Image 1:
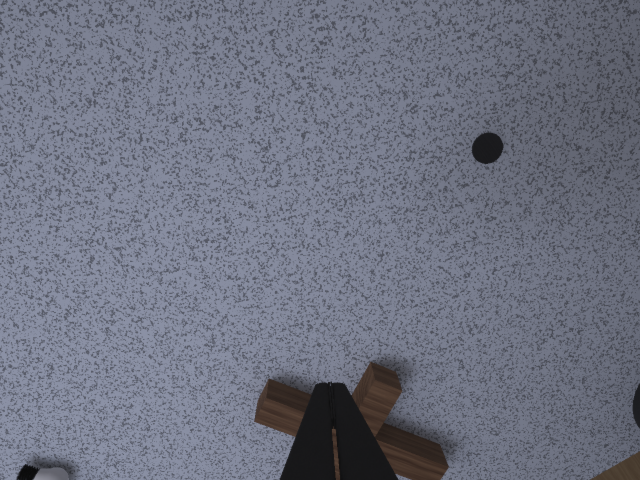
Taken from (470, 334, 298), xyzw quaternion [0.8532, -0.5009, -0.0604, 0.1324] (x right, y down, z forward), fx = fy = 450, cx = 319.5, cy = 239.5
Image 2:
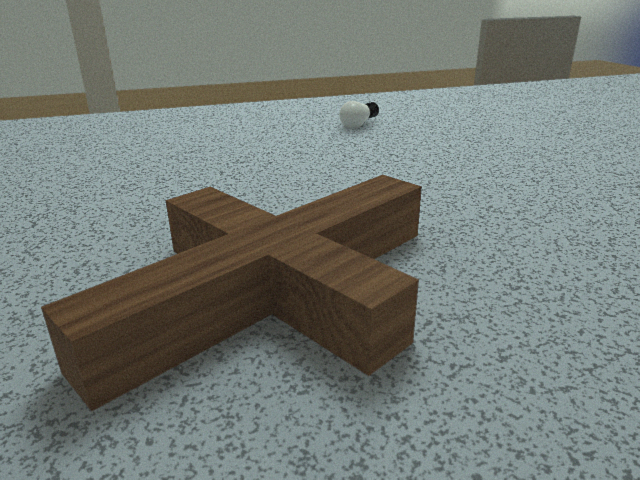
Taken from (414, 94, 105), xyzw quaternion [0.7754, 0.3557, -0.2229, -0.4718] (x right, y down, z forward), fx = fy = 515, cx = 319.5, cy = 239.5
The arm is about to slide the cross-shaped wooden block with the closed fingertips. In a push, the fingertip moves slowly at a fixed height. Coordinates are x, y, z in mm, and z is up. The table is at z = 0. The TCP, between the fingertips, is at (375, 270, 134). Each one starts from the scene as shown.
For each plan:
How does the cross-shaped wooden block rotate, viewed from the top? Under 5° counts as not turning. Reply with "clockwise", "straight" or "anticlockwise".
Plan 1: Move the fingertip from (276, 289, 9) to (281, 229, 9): straight
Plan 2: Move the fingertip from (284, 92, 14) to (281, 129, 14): straight
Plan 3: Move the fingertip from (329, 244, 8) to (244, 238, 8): anticlockwise
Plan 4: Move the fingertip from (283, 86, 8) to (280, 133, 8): straight
